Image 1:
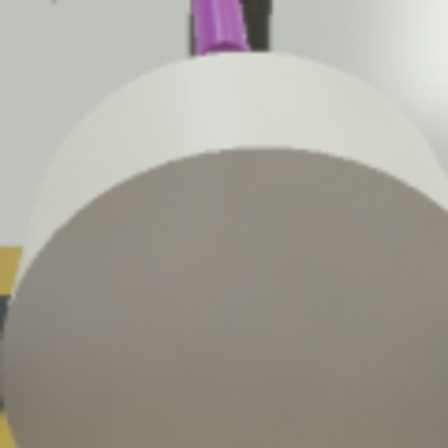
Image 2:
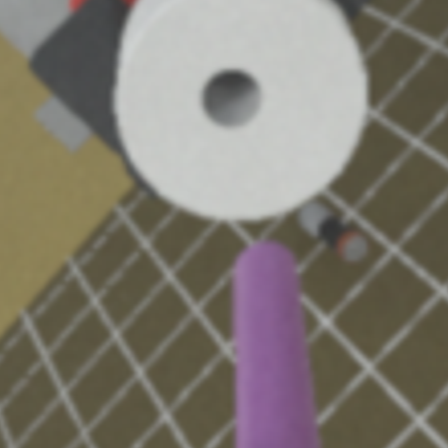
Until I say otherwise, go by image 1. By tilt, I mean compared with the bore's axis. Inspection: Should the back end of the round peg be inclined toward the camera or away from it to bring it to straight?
The back end should be inclined 5.1° away from the camera.

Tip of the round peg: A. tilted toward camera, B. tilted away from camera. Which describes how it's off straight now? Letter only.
B

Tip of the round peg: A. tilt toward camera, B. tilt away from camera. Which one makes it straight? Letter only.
A

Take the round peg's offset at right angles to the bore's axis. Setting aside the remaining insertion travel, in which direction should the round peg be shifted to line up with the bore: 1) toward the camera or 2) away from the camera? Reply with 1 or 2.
1

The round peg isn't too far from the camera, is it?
Yes, it is.
